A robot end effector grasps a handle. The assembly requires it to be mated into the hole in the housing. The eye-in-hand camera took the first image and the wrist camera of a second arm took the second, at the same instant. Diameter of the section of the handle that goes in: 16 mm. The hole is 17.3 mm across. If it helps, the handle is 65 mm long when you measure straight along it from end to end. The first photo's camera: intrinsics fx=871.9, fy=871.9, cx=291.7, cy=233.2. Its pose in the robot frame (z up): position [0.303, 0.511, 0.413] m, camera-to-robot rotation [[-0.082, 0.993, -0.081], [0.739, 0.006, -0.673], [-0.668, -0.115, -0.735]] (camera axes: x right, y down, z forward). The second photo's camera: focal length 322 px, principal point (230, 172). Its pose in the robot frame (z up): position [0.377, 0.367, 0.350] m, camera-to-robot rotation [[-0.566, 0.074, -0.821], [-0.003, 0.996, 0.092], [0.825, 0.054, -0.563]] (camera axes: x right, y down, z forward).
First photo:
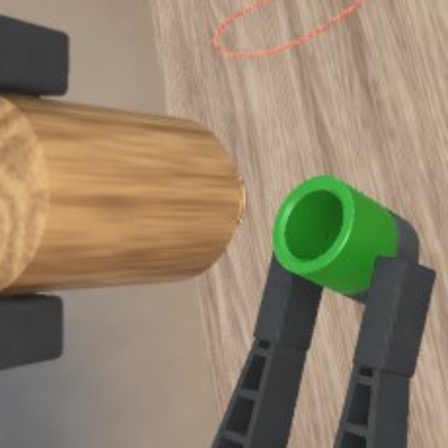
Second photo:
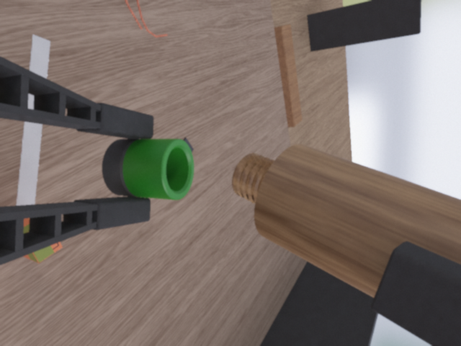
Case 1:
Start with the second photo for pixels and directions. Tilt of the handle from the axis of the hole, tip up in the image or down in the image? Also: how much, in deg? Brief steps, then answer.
Tip at (246, 174)
30 mm back along its center line: (325, 209)
If it were straight, that would be at (338, 178)
The difference has a component of 30.3 px down in the image
At about 3.37 px/mm, that's 30.3 / 3.37 = 9.0 mm
Its back end leans asin(9.0 / 30) = 17° that way, so its tip points up in the image
Answer: 17° up
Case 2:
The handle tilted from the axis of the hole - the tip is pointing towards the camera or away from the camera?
away
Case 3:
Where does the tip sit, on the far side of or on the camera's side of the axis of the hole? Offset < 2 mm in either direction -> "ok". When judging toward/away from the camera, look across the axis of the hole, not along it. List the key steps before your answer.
The second photo: tip at (246, 174), hole at (179, 169)
The first photo: tip at (215, 201), hole at (310, 223)
Let g be the gap along the axis, d the offset away from the second photo's camera, and s the offset downward in the second photo
s ≈ 0.7 mm
In the second photo it looks 22.7 mm out along the axis: 0.85 g + 0.52 d = 22.7
In the first photo it looks 5.1 mm across the axis (down is positive): -0.97 d - 0.26 s = 5.1
Solving: g = 30.0 mm, d = -5.4 mm
Answer: camera's side
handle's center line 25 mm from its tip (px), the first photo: (142, 198)
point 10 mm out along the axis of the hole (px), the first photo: (282, 208)
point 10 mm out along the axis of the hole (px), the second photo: (202, 170)
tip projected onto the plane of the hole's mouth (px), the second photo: (172, 171)
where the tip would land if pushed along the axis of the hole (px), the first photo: (306, 245)
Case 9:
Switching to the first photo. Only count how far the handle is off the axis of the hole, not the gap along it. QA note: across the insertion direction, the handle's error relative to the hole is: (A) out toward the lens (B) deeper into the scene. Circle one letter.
A
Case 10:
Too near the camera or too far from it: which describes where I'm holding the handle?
Too near the camera.
